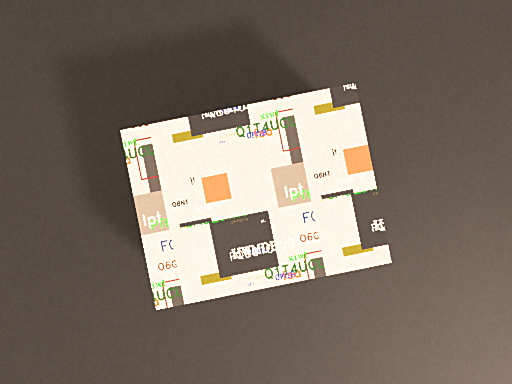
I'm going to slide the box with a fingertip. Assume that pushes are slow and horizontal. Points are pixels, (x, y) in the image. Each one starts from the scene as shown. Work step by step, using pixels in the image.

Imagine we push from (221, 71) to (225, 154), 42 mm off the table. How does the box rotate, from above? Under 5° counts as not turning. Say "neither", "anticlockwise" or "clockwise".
Center of mass: (255, 196)
Looking along the push, its line passes 12 mm right of the center of mass.
Pushing on the right turns it counterclockwise.
Answer: anticlockwise

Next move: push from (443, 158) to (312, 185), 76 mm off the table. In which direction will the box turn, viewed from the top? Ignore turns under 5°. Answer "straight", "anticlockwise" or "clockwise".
Center of mass: (255, 196)
The line of the push goes through the center of mass.
That leaves almost no lever to turn it.
Answer: straight
